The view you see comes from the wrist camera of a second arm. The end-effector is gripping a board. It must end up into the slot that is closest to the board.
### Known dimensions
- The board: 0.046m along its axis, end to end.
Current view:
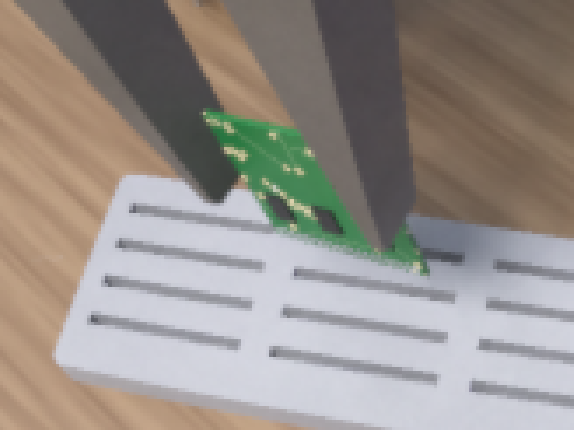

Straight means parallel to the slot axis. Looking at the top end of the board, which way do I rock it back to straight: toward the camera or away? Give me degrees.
Toward the camera, 9°
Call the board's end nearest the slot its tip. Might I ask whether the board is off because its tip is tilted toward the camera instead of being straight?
Yes
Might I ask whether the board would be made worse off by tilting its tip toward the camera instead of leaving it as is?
Yes
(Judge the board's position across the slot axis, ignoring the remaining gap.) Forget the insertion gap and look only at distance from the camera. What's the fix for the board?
Move it toward the camera.
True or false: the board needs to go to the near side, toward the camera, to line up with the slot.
True
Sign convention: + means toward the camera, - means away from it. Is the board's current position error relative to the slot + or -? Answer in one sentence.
The error is -.
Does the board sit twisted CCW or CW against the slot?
It sits twisted 15° CW.
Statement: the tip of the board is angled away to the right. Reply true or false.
true
